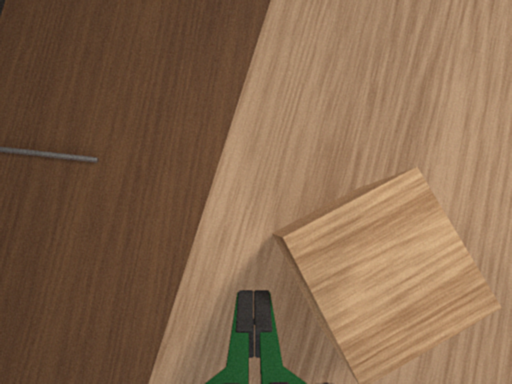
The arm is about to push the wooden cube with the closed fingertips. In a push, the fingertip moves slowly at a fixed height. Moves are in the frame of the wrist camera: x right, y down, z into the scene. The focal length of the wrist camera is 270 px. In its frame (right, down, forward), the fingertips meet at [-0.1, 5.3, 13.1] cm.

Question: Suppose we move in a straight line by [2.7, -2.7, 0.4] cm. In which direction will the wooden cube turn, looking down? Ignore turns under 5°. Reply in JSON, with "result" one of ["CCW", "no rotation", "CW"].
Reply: {"result": "CW"}

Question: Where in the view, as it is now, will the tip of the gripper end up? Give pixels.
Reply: [307, 245]

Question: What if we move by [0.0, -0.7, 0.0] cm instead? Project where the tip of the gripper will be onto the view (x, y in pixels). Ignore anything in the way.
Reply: [253, 287]

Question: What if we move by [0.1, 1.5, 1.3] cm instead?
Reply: [254, 320]

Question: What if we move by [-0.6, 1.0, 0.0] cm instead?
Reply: [240, 323]

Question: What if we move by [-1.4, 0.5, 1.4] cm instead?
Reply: [228, 301]
